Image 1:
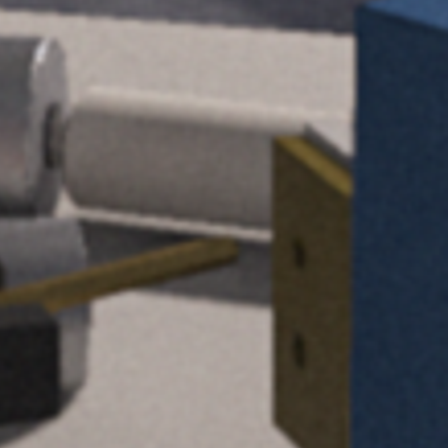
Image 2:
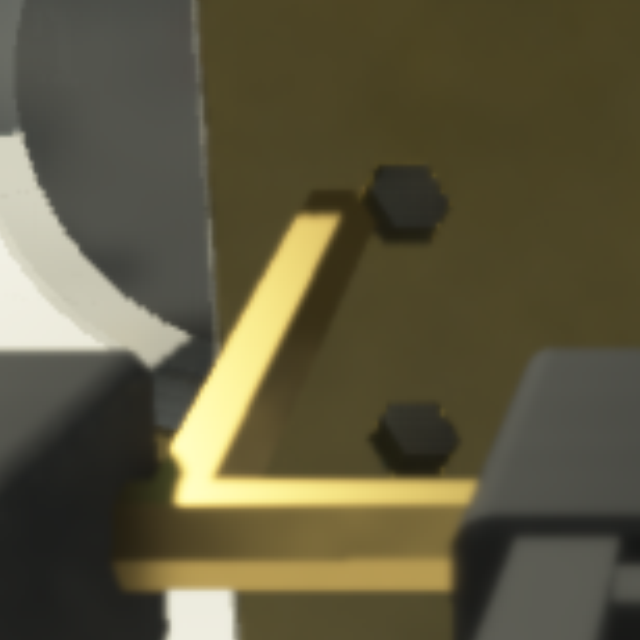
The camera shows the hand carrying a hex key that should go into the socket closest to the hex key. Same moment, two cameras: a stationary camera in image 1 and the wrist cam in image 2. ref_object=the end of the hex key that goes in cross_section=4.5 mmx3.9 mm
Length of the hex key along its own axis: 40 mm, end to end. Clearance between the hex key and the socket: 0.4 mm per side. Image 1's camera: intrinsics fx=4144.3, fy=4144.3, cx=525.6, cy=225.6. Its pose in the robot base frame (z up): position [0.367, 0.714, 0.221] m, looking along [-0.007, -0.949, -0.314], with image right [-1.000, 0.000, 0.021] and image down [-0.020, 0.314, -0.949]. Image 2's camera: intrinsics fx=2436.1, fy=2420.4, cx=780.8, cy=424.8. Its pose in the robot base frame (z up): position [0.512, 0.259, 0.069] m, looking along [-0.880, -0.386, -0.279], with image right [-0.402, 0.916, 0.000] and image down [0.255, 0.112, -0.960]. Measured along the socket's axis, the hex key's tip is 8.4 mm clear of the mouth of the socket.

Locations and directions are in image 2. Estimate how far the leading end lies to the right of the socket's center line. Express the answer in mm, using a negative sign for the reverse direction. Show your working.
Leading end at (336, 221), socket at (403, 204)
Gap along the axis ≈ 8.4 mm
Pushed straight in, it lands at (361, 192)
Its miss has a component of 41.4 px left
Scale that way ≈ 17.33 px/mm
Offset = 41.4 / 17.33 = 2.4 mm
Final answer: -2.4

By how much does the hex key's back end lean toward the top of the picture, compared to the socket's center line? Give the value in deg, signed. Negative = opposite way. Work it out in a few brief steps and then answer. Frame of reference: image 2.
Leading end at (336, 221)
30 mm back along its center line: (221, 451)
If it were straight, that would be at (212, 360)
The difference has a component of 93.3 px toward the bottom of the picture
At about 22.38 px/mm, that's 93.3 / 22.38 = 4.2 mm
Its back end leans asin(4.2 / 30) = 8° that way, so its leading end points toward the top of the picture
Final answer: -8

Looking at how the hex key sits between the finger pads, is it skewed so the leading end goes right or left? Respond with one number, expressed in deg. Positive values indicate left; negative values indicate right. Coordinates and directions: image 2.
0

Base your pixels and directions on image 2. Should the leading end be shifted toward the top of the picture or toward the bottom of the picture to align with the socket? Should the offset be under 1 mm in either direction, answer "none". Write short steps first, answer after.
Leading end at (336, 221), socket at (403, 204)
Gap along the axis ≈ 8.4 mm
Pushed straight in, it lands at (361, 192)
Its miss has a component of 11.7 px toward the top of the picture
Scale that way ≈ 17.01 px/mm
Offset = 11.7 / 17.01 = 0.7 mm
Final answer: none

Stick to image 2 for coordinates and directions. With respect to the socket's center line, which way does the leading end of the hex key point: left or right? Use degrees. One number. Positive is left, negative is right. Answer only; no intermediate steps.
0

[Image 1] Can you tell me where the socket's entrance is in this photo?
(299, 251)

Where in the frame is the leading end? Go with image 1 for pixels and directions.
(234, 248)

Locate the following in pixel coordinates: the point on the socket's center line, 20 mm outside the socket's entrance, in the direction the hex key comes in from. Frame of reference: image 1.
(158, 267)

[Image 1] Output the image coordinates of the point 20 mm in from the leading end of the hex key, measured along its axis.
(94, 284)

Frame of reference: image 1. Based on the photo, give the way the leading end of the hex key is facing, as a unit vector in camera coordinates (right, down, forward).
[0.91, -0.24, 0.34]

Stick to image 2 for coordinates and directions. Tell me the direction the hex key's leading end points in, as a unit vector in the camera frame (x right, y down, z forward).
[0.00, -0.41, 0.91]

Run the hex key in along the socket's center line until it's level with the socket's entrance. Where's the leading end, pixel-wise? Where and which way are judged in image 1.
(293, 241)

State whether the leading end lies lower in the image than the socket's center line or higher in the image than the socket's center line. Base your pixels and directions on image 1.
Higher

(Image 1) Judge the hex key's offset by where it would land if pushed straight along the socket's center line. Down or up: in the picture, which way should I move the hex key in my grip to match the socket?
down

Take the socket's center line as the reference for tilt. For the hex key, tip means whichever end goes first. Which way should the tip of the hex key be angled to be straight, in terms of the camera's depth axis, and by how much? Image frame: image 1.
Away from the camera, 3°

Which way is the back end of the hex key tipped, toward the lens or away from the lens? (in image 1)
Away from the lens
